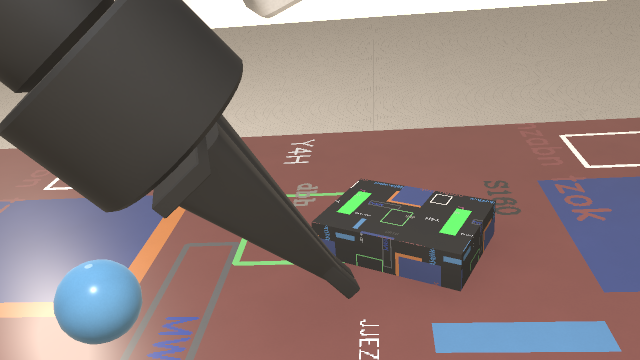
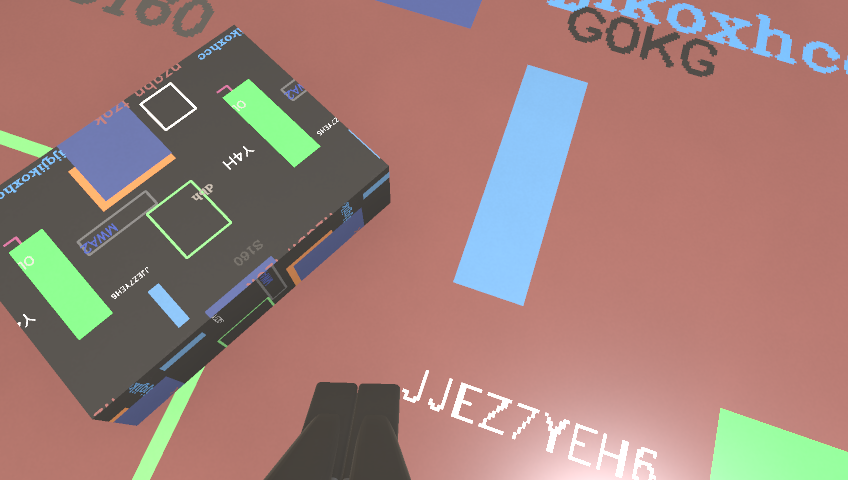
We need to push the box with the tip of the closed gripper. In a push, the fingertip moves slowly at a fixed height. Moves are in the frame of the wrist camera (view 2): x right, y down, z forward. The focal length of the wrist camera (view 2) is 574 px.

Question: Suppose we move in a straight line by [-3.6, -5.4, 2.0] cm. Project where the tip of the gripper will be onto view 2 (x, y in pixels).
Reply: [222, 160]

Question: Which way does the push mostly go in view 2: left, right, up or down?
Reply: up

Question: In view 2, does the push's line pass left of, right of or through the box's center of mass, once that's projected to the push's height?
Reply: Right of it

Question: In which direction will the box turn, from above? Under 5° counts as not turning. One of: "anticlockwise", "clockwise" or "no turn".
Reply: anticlockwise

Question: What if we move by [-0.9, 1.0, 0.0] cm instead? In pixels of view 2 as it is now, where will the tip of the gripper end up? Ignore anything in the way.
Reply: [316, 444]
